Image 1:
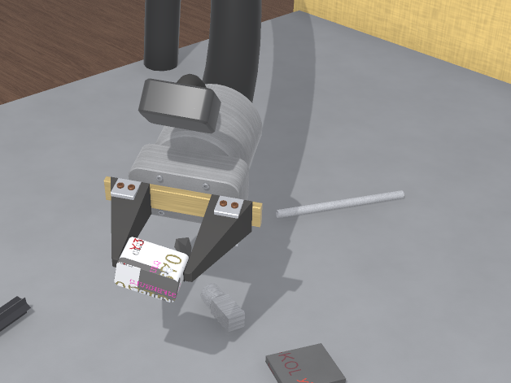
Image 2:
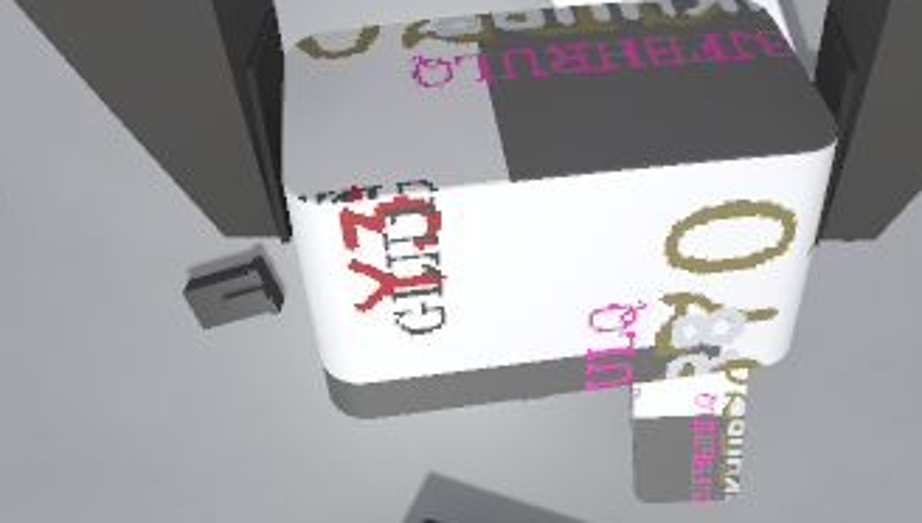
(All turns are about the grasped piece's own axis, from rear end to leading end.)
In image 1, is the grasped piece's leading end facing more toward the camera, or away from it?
toward

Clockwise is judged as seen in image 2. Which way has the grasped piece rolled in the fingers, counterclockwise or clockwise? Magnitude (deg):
counterclockwise, 10°

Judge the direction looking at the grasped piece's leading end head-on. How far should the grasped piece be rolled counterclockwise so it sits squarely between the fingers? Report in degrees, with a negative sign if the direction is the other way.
10
